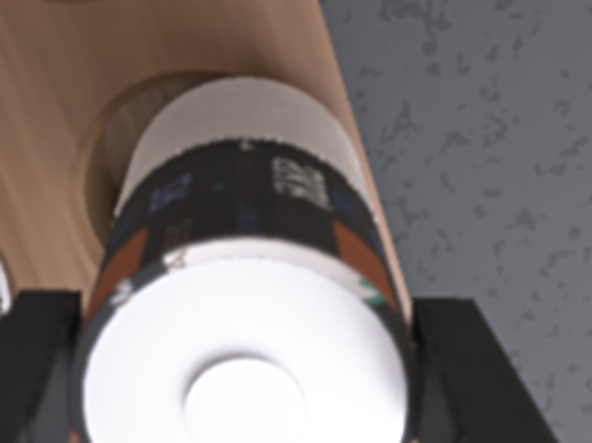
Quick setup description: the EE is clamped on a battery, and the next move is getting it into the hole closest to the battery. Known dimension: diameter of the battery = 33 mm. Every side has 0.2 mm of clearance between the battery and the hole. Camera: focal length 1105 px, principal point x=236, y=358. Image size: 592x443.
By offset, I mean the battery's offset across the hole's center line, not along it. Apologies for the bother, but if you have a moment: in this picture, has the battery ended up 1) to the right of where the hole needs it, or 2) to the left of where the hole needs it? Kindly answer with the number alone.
1
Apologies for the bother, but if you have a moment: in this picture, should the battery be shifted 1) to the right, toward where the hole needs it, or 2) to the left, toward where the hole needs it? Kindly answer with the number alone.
2
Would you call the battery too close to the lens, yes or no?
Yes
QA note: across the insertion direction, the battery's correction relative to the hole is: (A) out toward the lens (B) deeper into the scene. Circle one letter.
B
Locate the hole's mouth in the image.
x=197, y=199
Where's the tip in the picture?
x=244, y=193
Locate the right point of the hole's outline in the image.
x=311, y=209
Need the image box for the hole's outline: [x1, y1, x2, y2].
[82, 84, 311, 304]
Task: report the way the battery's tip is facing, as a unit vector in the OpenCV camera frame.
[0.01, -0.46, 0.89]
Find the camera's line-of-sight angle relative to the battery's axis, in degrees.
19°
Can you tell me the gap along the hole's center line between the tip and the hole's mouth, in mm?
3 mm
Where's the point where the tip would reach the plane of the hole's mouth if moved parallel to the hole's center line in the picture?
x=245, y=186
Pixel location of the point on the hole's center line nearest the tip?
x=196, y=206
